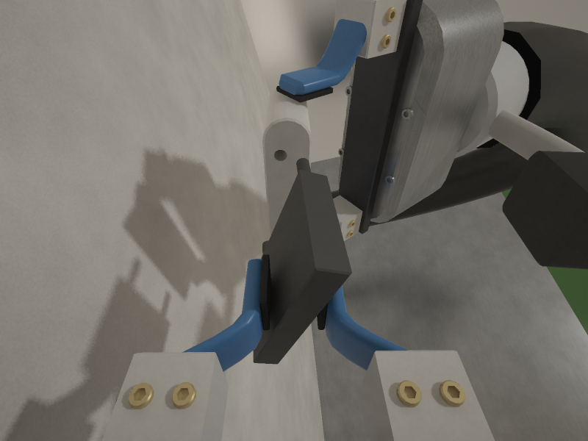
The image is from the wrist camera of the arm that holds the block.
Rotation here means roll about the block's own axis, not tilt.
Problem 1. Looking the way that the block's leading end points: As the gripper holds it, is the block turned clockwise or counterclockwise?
clockwise

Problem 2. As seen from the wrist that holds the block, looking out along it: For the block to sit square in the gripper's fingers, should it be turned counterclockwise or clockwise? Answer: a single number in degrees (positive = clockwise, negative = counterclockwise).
-19

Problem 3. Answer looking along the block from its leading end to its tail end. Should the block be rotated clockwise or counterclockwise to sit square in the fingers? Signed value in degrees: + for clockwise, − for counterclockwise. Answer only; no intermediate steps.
19

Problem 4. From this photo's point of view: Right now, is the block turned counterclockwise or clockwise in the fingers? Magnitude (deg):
19° clockwise
